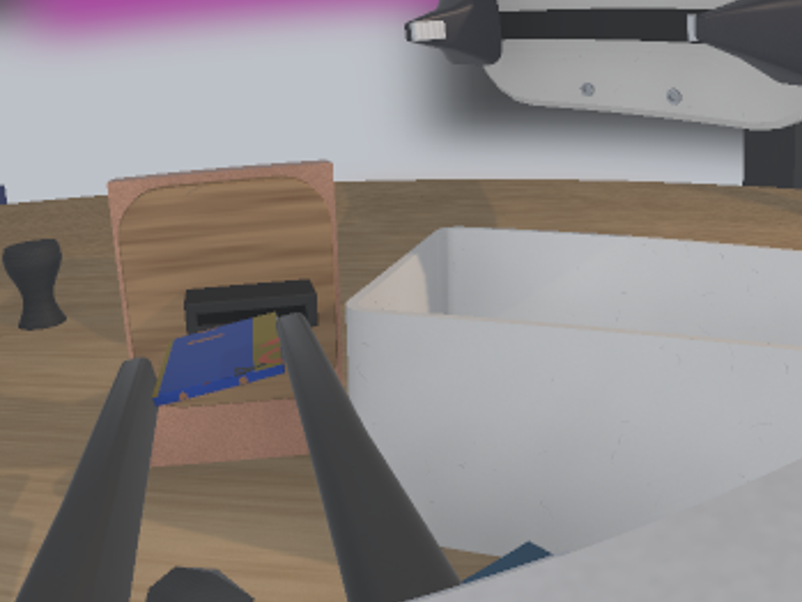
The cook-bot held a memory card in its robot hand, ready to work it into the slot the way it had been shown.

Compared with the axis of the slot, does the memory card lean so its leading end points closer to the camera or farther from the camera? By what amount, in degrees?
0.1 degrees closer
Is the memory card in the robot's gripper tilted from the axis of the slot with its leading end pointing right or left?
right
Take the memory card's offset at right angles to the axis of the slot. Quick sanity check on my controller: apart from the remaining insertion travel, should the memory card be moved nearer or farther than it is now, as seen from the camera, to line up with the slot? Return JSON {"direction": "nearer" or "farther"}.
{"direction": "nearer"}
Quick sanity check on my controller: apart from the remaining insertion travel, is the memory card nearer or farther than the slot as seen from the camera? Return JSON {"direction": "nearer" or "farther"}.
{"direction": "farther"}
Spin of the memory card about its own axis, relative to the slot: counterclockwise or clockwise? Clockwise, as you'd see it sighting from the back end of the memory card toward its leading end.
counterclockwise
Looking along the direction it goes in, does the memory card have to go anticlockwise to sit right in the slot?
No
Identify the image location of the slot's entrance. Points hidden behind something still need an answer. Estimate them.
[251, 315]
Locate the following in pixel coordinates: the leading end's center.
[223, 330]
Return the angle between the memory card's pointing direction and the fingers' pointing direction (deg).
2.6
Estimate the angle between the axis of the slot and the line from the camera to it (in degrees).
16.6
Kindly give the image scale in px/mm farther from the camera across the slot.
4.3
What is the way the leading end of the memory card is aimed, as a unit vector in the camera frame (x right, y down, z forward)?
[0.04, -0.33, 0.94]
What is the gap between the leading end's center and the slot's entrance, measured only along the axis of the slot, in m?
0.0055
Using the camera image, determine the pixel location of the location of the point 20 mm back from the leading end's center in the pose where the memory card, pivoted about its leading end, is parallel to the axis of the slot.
[224, 361]
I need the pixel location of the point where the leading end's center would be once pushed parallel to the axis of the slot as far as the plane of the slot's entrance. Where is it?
[223, 322]
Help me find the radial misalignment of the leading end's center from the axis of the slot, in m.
0.0065
